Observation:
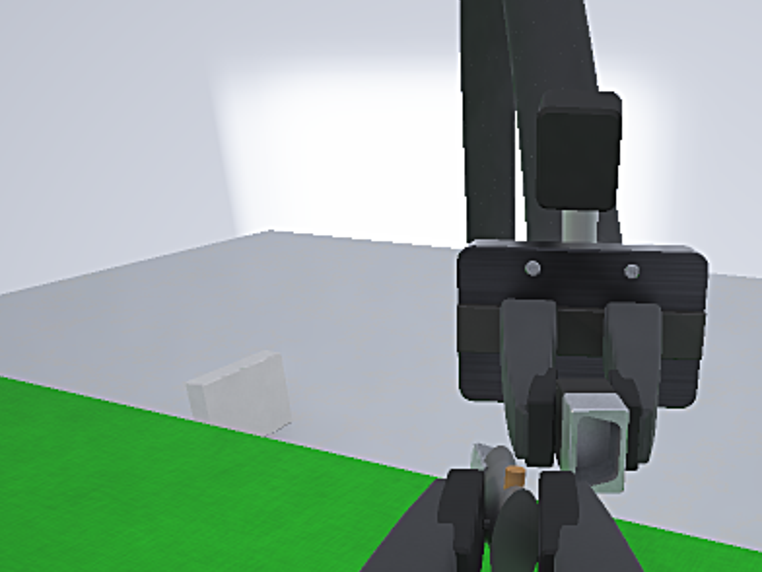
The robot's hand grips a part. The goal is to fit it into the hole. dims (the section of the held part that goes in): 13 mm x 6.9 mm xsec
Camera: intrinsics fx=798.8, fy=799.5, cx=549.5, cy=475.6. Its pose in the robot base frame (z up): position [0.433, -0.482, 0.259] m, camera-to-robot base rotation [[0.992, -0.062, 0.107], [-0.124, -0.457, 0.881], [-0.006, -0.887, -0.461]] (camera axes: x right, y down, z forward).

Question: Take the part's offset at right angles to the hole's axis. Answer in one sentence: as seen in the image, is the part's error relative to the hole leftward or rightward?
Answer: Its error is leftward.
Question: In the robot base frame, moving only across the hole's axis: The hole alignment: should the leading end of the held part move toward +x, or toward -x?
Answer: +x
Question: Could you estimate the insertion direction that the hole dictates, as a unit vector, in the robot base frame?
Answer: [0.01, 0.99, -0.11]
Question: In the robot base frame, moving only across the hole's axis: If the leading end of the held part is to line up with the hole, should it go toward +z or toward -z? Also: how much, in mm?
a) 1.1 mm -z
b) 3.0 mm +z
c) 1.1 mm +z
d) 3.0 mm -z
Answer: b
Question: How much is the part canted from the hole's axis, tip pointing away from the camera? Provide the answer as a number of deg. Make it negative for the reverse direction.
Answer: -2
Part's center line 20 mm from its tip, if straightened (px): (491, 517)
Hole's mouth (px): (598, 452)
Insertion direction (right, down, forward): [-0.11, -0.36, 0.93]
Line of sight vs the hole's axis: 22°
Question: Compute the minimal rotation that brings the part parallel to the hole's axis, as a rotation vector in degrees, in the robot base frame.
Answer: [-1, -1, -6]
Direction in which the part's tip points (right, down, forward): [-0.22, -0.37, 0.90]
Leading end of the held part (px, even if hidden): (486, 474)
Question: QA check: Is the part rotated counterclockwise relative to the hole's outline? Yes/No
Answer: No
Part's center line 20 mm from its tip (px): (504, 517)
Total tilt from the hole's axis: 6°
